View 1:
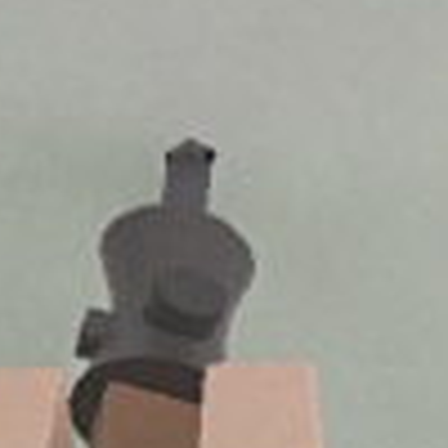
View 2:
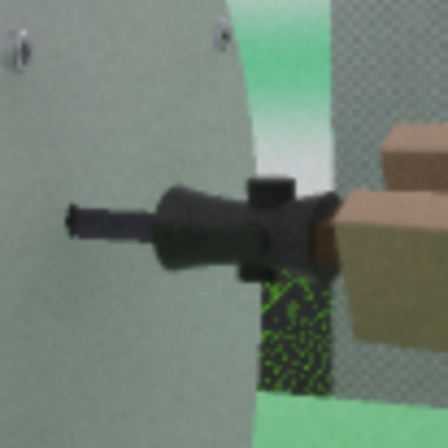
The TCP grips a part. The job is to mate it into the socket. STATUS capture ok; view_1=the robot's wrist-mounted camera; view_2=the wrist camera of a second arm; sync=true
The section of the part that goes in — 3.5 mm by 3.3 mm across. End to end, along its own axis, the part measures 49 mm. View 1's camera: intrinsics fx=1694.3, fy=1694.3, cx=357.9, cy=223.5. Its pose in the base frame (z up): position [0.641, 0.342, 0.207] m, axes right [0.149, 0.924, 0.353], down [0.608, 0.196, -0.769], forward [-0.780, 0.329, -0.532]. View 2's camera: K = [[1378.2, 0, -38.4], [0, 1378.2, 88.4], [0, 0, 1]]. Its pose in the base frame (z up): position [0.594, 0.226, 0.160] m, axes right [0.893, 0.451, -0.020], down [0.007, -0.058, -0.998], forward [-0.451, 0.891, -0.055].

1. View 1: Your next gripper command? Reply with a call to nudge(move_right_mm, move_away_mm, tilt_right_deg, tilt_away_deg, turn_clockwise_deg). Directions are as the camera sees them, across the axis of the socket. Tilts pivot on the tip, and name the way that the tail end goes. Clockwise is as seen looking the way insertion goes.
nudge(0.1, -0.2, 8, 5, 0)
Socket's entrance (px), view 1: (190, 160)
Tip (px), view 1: (190, 165)
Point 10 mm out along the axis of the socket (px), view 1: (200, 239)
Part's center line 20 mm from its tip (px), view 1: (169, 319)
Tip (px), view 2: (74, 222)
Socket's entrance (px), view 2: (72, 220)
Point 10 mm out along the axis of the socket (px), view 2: (155, 224)
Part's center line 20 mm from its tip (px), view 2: (236, 232)
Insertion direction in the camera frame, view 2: [-0.89, -0.01, 0.45]
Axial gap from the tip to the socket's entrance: 0.3 mm
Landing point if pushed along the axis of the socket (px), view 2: (72, 222)
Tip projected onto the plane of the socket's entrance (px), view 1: (189, 162)
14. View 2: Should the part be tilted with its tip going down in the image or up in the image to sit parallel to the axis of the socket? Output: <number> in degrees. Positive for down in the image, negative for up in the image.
0
